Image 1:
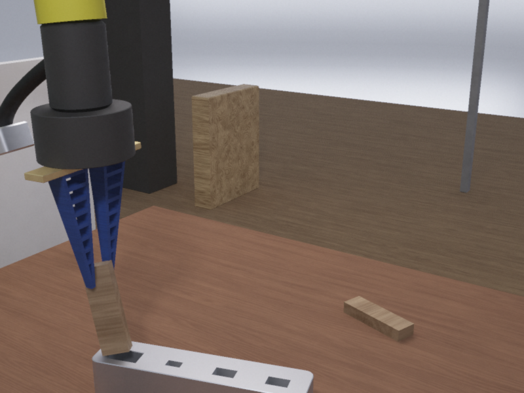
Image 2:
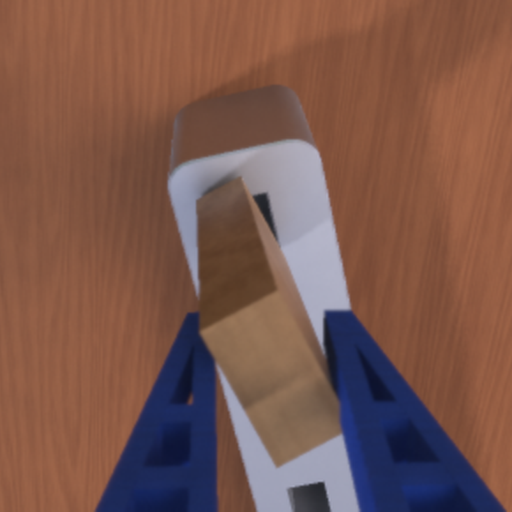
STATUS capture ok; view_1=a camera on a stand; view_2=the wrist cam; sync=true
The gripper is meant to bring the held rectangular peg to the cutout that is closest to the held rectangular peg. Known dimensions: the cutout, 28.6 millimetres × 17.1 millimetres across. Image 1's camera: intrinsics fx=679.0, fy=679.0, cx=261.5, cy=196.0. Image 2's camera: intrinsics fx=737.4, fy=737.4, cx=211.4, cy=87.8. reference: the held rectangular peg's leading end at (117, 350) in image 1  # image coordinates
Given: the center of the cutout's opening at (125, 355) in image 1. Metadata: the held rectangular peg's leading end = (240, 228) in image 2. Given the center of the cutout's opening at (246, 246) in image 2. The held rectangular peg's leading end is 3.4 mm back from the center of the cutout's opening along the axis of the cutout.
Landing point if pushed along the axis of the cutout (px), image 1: (117, 354)
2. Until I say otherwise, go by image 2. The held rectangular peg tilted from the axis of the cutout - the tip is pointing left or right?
Left
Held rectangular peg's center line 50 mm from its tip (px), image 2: (257, 297)
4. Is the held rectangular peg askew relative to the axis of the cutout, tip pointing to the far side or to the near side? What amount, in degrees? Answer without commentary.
Far side, 13°
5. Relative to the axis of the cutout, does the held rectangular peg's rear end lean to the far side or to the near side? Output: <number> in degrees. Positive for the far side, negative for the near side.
-13
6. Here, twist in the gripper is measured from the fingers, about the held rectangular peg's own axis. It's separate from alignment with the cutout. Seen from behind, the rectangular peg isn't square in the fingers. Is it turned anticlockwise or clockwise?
anticlockwise
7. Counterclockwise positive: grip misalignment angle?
+28°
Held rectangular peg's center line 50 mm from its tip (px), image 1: (105, 300)
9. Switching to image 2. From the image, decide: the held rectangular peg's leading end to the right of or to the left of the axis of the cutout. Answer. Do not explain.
Left
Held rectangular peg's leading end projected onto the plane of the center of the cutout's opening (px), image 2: (240, 222)
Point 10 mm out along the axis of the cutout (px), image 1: (124, 345)
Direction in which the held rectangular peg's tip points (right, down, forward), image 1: [0.19, 0.96, 0.19]
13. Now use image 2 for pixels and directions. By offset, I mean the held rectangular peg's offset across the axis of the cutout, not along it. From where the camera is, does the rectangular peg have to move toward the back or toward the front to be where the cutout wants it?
back
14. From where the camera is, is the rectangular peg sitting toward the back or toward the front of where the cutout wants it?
front
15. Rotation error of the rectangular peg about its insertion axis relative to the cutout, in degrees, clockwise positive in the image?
-15
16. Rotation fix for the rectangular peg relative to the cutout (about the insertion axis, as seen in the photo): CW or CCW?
CW
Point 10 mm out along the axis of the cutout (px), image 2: (248, 265)
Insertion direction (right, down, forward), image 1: [0.00, 0.95, 0.32]
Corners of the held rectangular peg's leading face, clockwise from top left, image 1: (106, 349), (132, 345), (129, 351), (102, 356)
